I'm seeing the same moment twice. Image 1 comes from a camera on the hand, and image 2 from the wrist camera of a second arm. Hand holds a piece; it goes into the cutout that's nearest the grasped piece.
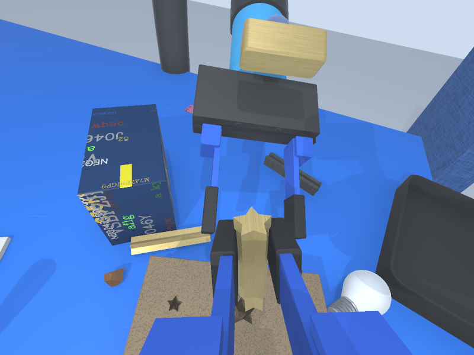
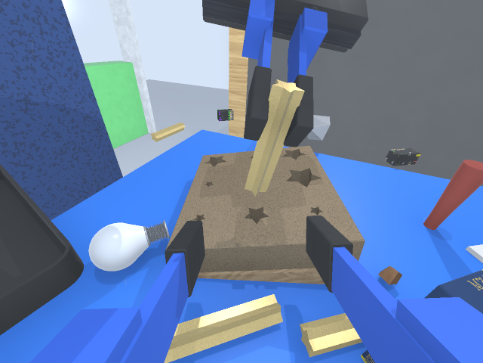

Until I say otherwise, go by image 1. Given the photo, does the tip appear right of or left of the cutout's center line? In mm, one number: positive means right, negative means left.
-1
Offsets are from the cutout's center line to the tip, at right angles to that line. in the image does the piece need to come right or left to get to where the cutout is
right
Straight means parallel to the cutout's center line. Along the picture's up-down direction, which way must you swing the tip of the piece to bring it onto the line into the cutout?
Upward
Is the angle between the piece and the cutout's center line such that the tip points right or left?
Right
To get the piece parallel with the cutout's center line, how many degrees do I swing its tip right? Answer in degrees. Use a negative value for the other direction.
-17
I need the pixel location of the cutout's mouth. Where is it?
[243, 309]
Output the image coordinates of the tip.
[253, 299]
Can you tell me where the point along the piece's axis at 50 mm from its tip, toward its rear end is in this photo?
[252, 253]
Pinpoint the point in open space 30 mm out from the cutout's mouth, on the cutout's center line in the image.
[256, 297]
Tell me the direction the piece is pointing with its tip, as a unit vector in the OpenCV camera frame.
[0.05, 0.78, 0.63]
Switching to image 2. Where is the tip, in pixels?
[255, 187]
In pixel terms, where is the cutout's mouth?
[256, 214]
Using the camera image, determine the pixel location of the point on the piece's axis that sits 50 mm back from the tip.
[274, 127]
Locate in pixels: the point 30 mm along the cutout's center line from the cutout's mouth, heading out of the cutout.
[253, 184]
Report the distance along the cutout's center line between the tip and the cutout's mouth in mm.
27 mm
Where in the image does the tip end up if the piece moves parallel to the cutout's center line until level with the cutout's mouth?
[257, 214]
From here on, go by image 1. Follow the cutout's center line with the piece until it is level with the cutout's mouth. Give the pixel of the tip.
[241, 309]
